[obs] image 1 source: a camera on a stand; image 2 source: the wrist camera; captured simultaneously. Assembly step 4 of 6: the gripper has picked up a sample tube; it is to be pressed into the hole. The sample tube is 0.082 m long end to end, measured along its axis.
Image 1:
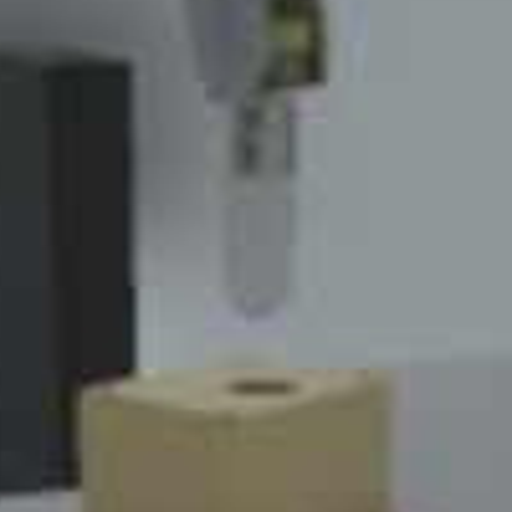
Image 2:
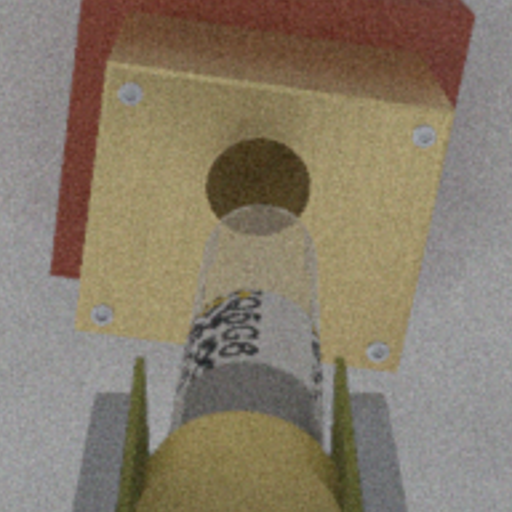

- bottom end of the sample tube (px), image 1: (255, 317)
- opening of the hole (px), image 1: (262, 387)
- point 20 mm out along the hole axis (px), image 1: (261, 319)
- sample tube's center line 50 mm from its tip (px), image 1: (260, 139)
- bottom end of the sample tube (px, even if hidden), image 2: (262, 238)
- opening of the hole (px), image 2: (258, 187)
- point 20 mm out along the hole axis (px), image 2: (260, 228)
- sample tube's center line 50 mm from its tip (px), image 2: (250, 385)
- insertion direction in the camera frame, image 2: [0.00, -0.29, 0.96]
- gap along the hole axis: 2.04 cm
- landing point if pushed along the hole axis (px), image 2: (259, 196)
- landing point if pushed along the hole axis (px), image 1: (256, 387)

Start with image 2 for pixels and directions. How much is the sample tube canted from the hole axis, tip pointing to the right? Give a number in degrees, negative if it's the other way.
+3.2

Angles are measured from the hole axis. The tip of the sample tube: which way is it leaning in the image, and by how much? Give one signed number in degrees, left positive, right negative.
-3.2°

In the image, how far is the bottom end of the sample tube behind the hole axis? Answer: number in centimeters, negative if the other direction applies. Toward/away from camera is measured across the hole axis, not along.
+0.18

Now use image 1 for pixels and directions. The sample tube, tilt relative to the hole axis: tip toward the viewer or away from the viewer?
toward
